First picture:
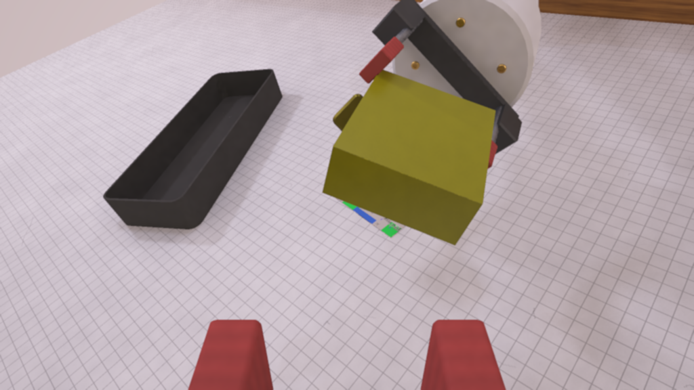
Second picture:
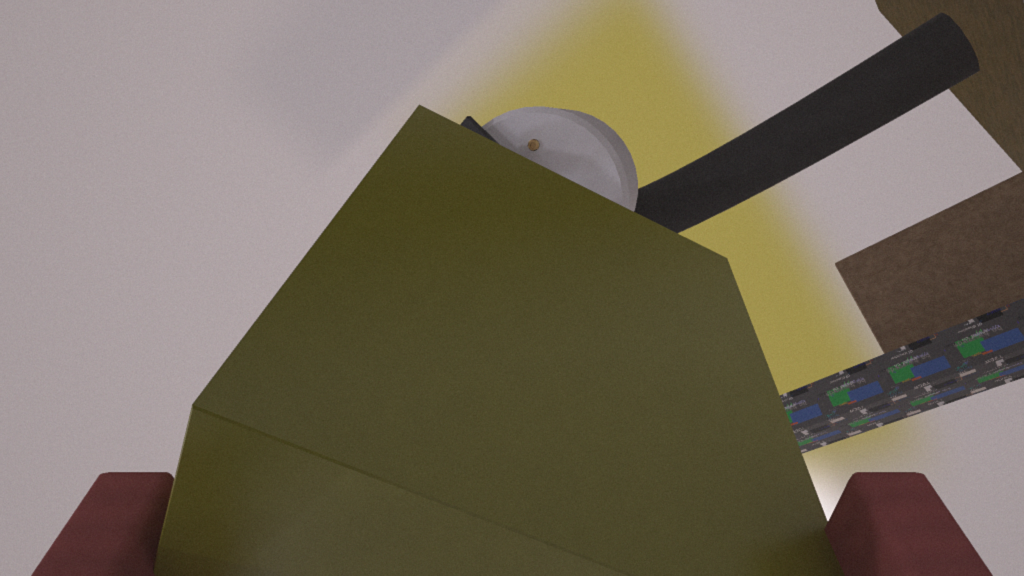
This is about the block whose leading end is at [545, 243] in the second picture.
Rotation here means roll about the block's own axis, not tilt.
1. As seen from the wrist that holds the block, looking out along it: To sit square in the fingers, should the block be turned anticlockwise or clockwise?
anticlockwise
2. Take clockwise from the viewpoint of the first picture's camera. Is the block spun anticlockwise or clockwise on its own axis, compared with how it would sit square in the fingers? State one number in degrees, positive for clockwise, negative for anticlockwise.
-26
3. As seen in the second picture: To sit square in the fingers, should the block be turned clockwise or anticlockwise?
anticlockwise
